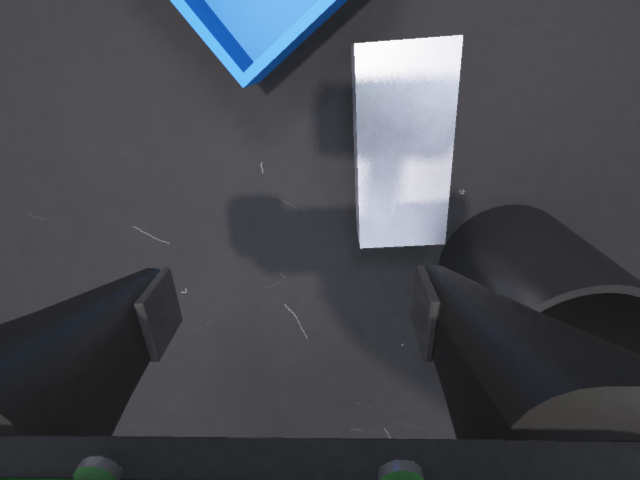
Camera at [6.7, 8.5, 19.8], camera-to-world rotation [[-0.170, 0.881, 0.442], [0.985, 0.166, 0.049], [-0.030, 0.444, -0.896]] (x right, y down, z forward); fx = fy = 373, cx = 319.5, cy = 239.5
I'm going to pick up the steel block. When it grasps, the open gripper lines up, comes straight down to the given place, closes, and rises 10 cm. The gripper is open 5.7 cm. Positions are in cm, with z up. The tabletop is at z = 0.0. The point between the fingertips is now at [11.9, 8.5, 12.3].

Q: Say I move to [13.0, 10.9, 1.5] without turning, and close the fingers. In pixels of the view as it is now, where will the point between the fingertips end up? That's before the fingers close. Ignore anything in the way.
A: [356, 197]

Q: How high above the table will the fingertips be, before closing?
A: 1.5 cm

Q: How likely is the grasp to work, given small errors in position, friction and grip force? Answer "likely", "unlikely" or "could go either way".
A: unlikely

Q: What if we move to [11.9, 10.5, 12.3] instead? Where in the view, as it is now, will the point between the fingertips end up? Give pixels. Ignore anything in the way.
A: [373, 306]

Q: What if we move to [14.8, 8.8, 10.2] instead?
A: [295, 328]

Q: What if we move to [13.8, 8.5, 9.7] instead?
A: [293, 294]

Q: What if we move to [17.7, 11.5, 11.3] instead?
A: [358, 429]
